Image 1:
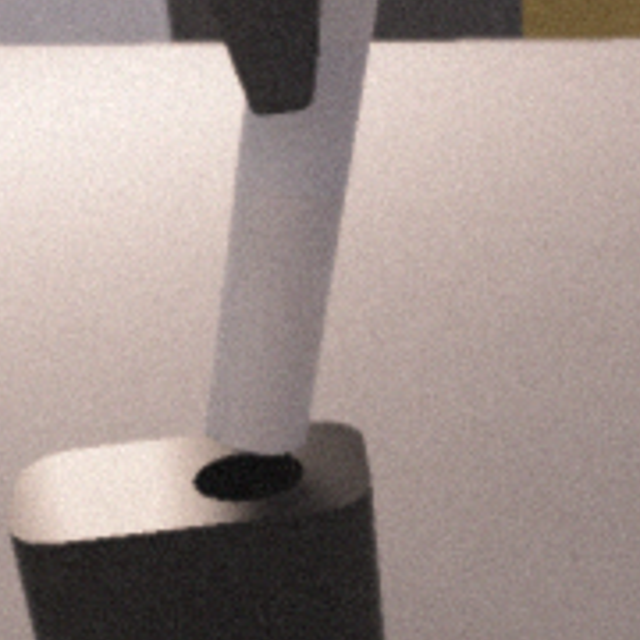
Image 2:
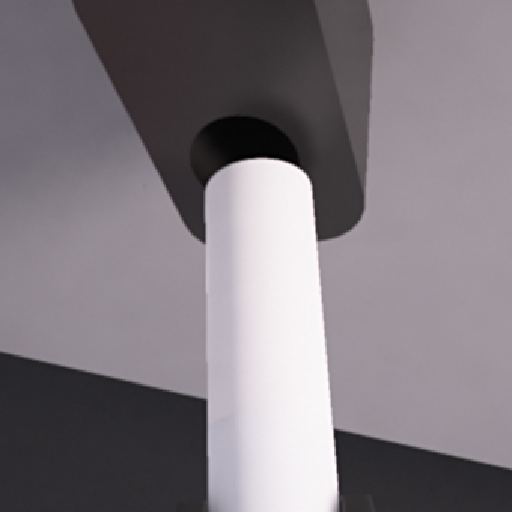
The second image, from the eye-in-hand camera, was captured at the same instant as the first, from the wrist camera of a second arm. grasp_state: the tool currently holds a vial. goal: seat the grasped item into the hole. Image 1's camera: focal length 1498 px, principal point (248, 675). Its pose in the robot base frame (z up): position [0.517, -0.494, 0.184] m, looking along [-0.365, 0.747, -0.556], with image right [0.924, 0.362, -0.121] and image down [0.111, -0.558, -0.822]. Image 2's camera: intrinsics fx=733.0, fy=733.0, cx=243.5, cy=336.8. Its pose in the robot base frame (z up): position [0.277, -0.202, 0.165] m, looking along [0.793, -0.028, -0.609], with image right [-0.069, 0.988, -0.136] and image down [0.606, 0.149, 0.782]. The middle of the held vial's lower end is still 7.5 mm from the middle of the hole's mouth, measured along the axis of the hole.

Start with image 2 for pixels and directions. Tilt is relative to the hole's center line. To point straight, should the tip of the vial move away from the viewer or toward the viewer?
away
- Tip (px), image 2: (258, 189)
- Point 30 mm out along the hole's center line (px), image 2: (224, 255)
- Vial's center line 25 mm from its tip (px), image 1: (269, 330)
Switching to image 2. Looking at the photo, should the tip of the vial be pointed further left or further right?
It should be pointed further right.
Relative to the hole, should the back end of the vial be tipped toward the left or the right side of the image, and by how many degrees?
Toward the left side, 11 degrees
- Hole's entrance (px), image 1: (248, 475)
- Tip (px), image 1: (254, 437)
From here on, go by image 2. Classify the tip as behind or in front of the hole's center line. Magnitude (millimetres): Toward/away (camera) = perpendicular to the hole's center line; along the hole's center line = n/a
0.5 mm behind
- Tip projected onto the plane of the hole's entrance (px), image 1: (258, 467)
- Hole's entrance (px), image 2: (244, 163)
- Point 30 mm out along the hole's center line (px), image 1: (231, 352)
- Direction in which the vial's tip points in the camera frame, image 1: [-0.13, 0.87, 0.48]
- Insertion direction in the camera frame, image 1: [0.12, 0.82, 0.56]
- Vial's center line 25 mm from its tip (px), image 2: (262, 286)
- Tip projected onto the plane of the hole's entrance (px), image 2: (262, 168)
